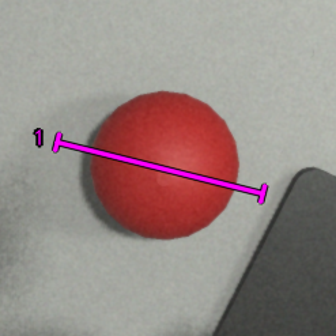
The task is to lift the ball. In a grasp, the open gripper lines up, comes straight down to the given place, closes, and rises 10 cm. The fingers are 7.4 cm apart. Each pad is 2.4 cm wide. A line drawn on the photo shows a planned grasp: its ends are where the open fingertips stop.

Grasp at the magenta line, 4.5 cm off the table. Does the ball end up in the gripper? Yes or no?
No
